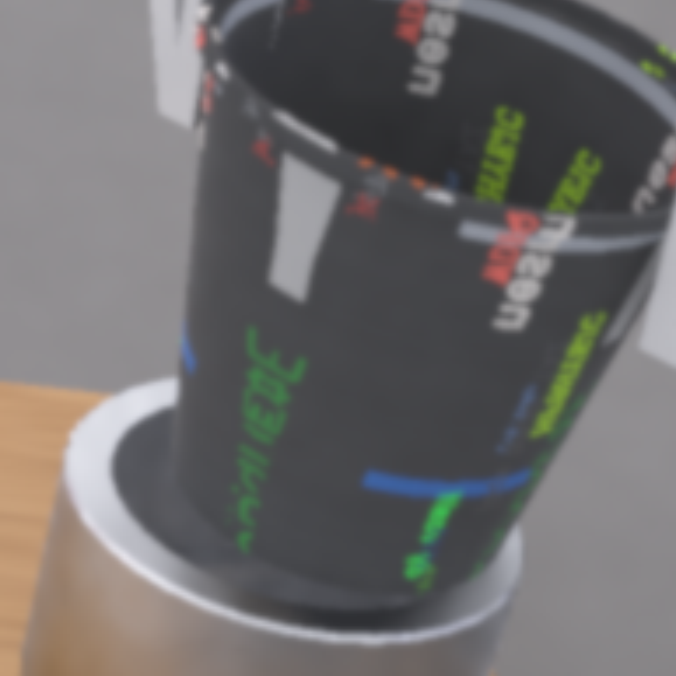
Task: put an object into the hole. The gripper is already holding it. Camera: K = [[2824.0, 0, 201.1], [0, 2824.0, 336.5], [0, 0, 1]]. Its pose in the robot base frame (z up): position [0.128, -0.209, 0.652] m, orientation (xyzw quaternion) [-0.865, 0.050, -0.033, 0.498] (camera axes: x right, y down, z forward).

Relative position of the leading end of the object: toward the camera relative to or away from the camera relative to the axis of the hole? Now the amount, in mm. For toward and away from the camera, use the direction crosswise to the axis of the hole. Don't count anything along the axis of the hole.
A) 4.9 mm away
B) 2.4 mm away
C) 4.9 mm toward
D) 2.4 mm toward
B
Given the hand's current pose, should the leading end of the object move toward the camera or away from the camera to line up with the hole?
toward
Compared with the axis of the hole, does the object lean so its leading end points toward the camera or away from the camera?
away
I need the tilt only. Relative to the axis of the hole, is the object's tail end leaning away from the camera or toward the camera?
toward
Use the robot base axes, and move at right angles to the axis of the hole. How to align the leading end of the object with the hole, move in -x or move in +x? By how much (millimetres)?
-x, 4.4 mm
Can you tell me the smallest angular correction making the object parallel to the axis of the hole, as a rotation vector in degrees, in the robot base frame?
[-3, -1, 1]
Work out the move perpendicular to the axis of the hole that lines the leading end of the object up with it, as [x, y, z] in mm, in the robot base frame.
[-4.4, -1.2, 0.9]
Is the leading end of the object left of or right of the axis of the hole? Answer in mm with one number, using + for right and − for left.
4.0
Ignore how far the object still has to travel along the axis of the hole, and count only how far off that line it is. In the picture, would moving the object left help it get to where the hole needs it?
Yes
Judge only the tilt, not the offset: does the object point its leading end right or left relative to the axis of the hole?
left
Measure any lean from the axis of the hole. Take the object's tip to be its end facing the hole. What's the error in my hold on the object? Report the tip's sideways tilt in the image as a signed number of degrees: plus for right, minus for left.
-2°
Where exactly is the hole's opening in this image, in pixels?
(296, 497)
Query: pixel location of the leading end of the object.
(339, 486)
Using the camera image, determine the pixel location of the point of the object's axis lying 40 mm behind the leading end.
(443, 159)
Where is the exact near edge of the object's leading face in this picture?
(314, 582)
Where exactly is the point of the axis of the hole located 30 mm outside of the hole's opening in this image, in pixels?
(363, 247)
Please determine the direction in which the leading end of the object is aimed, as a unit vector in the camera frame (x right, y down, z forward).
[-0.23, 0.83, 0.51]
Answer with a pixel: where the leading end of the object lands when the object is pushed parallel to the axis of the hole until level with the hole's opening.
(336, 495)
